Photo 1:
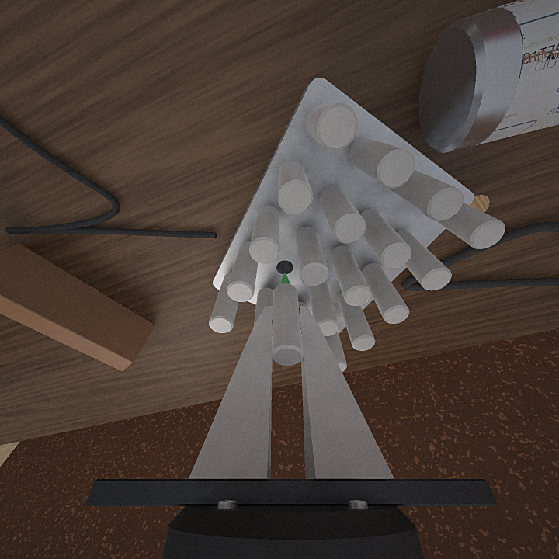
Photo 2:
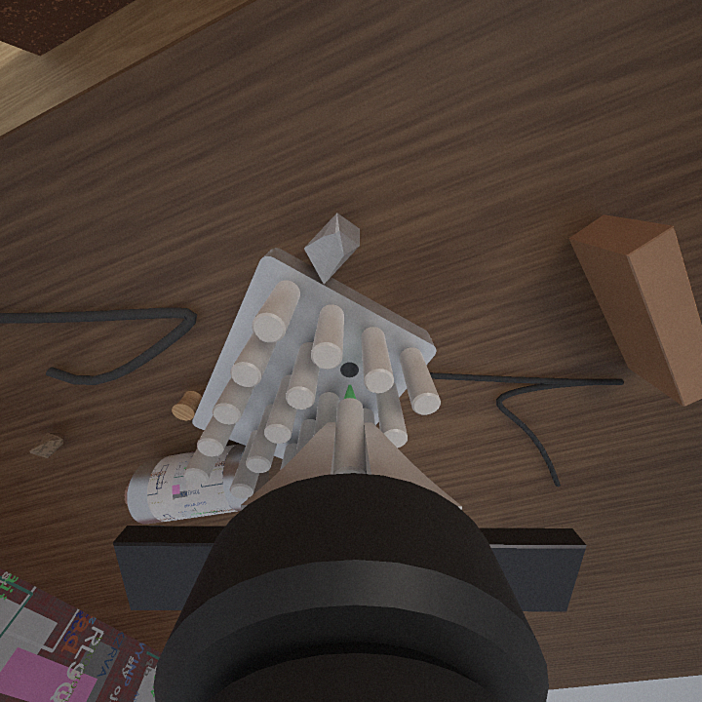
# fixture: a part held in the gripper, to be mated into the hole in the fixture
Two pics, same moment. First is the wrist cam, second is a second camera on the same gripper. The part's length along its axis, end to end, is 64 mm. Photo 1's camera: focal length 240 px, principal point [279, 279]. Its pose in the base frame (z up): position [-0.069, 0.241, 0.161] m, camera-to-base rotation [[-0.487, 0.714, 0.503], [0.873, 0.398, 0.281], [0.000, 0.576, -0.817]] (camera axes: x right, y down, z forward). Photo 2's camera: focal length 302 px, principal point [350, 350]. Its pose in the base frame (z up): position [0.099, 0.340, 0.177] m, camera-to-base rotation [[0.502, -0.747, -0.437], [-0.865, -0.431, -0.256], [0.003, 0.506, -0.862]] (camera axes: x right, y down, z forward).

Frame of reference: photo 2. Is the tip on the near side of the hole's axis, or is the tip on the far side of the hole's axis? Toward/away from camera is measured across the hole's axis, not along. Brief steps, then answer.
Photo 2: tip at [349, 385], hole at [349, 370]
Photo 1: tip at [284, 273], hole at [284, 267]
Let g be the gap along the axis, d the offset away from photo 2's camera, and s the offset to the right in photo 2
s ≈ 0.2 mm
In photo 2 it looks 9.3 mm out along the axis: 0.56 g + 0.83 d = 9.3
In photo 1 it looks 4.1 mm out along the axis: 0.54 g - 0.84 d - 0.02 s = 4.1
Solving: g = 12.2 mm, d = 3.0 mm
Final answer: far side
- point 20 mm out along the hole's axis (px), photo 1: [285, 284]
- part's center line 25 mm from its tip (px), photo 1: [285, 298]
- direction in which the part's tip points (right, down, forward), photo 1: [0.00, -0.58, 0.82]
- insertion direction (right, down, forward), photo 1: [0.00, -0.58, 0.82]
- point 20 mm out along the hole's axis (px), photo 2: [349, 389]
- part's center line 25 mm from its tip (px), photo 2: [349, 414]
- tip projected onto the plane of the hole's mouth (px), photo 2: [349, 373]
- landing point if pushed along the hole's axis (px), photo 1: [284, 263]

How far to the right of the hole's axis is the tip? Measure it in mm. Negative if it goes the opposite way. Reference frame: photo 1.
-0.2

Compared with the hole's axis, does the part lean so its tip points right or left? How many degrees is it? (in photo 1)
0°

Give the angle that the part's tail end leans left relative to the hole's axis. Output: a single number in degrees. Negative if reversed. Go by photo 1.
0
